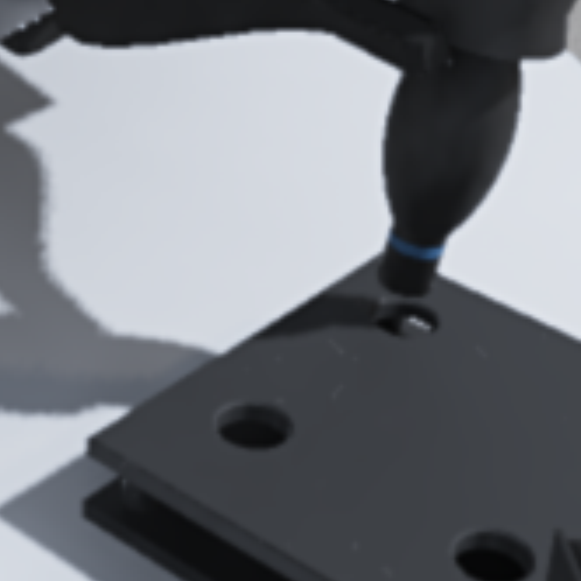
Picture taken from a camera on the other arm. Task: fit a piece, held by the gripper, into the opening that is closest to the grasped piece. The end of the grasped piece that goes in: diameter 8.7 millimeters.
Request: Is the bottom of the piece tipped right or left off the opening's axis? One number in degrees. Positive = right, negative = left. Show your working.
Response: Bottom at (403, 282)
30 mm back along its center line: (457, 101)
If it were straight, that would be at (435, 96)
The difference has a component of 22.7 px right
At about 7.25 px/mm, that's 22.7 / 7.25 = 3.1 mm
Its top leans asin(3.1 / 30) = 6° that way, so its bottom points left
Answer: -6

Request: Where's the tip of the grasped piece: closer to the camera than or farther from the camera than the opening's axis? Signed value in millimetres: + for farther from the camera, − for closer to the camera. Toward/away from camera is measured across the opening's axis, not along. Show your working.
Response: Bottom at (403, 282), opening at (404, 317)
Gap along the axis ≈ 5.7 mm
Pushed straight in, it lands at (398, 314)
Its miss has a component of 2.1 px farther from the camera
Scale that way ≈ 3.58 px/mm
Offset = 2.1 / 3.58 = 0.6 mm
Answer: 0.6

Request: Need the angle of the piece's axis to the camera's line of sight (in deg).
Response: 60 degrees

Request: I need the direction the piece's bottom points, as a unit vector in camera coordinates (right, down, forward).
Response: [-0.16, 0.83, 0.53]

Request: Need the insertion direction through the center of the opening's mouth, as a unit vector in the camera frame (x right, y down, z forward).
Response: [-0.06, 0.86, 0.51]
